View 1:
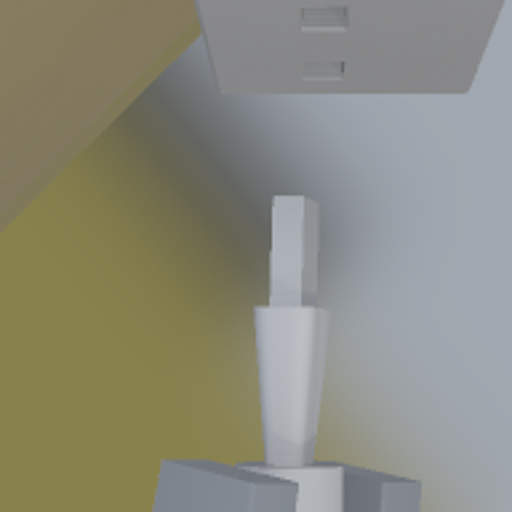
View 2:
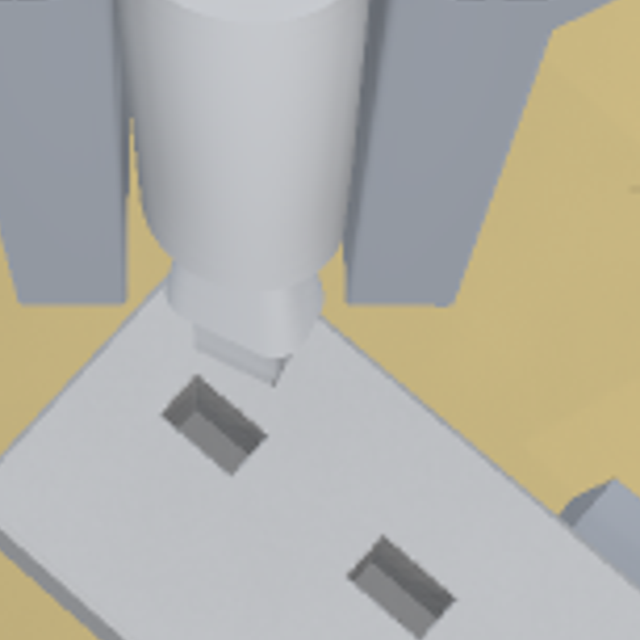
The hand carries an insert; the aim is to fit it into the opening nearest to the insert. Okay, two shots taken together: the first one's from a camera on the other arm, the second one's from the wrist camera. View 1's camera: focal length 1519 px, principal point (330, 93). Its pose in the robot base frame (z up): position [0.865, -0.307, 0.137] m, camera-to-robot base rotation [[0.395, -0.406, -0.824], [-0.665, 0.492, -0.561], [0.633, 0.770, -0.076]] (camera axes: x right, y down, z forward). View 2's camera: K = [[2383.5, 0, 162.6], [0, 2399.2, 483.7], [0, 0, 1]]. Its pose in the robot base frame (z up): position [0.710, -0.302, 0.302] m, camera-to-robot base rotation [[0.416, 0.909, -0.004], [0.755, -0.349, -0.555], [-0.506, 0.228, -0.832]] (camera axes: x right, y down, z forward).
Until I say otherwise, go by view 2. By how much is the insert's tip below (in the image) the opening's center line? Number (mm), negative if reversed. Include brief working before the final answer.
Leading end at (245, 349), opening at (213, 423)
Gap along the axis ≈ 16.6 mm
Pushed straight in, it lands at (240, 398)
Its miss has a component of 25.3 px up in the image
Scale that way ≈ 10.79 px/mm
Offset = 25.3 / 10.79 = 2.3 mm
Answer: -2.3

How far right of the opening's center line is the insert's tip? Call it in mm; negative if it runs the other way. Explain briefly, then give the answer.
Leading end at (245, 349), opening at (213, 423)
Gap along the axis ≈ 16.6 mm
Pushed straight in, it lands at (240, 398)
Its miss has a component of 26.7 px right
Scale that way ≈ 11.04 px/mm
Offset = 26.7 / 11.04 = 2.4 mm
Answer: 2.4

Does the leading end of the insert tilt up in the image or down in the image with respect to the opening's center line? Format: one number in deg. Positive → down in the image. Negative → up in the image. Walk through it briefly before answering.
Leading end at (245, 349)
50 mm back along its center line: (242, 92)
If it were straight, that would be at (266, 138)
The difference has a component of 46.5 px up in the image
At about 14.95 px/mm, that's 46.5 / 14.95 = 3.1 mm
Its tail end leans asin(3.1 / 50) = 4° that way, so its leading end points down in the image
Answer: 4

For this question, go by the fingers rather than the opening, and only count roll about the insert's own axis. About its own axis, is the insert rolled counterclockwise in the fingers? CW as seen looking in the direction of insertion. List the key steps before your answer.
Across its leading end, its midline runs from (205, 330) to (285, 368)
Square in the fingers, that would run from (200, 350) to (289, 349)
So it's rolled about 27° clockwise
Answer: no

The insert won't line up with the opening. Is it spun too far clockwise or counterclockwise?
It's spun 14° too far counterclockwise.

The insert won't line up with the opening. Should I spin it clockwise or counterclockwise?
Spin it 14° clockwise.

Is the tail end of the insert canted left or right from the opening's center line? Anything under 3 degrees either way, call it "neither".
neither

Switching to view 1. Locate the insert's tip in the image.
(296, 199)

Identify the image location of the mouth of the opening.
(323, 70)

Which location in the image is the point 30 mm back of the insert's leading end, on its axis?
(289, 448)

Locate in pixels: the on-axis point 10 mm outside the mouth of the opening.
(323, 147)

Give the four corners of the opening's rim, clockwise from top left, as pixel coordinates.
(303, 61), (343, 61), (342, 79), (303, 79)

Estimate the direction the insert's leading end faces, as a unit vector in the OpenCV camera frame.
[0.02, -0.98, 0.18]

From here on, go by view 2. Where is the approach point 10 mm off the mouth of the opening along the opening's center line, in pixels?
(215, 396)

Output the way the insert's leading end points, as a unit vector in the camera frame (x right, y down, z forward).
[0.04, 0.27, 0.96]

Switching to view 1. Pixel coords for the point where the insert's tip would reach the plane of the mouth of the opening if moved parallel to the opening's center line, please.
(296, 70)

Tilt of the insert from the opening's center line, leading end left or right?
right

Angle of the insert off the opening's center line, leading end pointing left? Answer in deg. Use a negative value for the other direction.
-2

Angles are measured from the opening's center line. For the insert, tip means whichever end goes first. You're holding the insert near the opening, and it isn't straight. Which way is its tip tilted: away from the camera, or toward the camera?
toward

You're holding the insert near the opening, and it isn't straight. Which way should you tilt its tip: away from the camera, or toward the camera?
away
